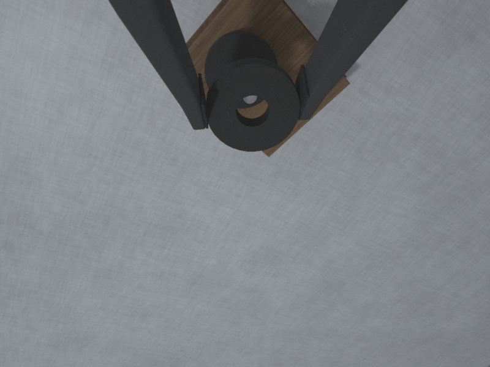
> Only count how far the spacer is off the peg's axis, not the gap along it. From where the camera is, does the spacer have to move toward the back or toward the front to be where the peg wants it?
front

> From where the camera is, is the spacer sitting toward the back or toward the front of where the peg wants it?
back

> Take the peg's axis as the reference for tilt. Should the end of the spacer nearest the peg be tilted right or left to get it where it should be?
left

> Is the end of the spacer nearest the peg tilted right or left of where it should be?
right

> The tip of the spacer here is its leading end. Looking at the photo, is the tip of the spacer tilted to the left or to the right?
To the right.
